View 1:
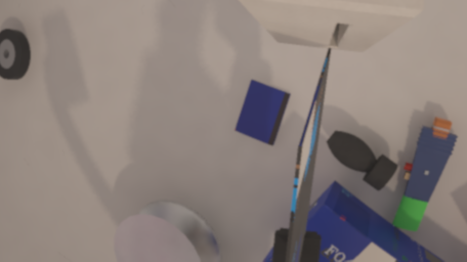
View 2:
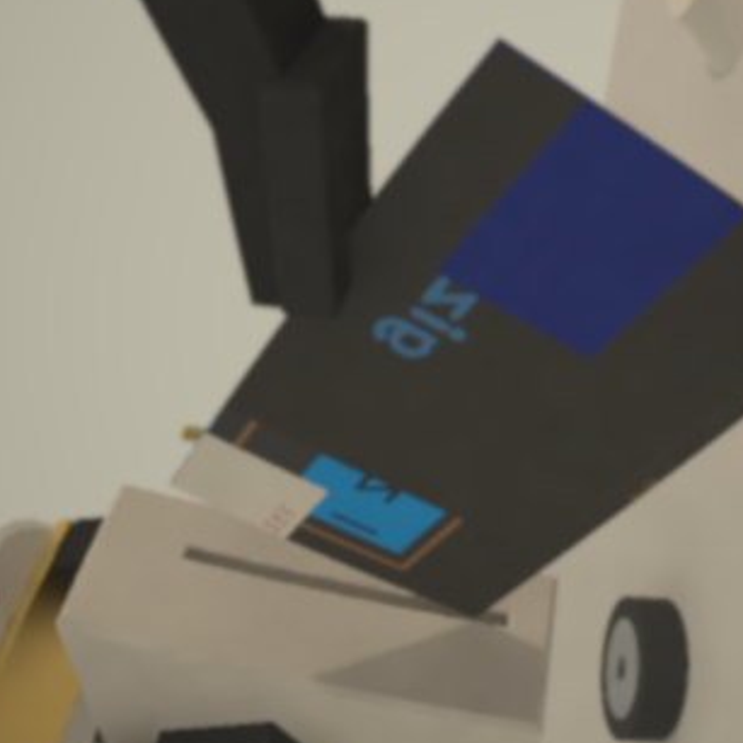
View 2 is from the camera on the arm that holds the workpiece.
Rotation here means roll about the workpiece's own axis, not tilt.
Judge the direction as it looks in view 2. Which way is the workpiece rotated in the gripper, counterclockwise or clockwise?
Counterclockwise
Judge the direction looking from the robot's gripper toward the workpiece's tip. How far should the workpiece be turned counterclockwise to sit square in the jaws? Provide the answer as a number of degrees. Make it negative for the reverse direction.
-5
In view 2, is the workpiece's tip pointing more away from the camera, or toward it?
Away
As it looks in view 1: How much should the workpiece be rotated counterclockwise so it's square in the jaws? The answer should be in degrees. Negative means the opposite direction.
5
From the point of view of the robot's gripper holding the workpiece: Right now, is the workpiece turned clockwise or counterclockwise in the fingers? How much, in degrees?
5° counterclockwise
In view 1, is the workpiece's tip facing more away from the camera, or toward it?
Toward
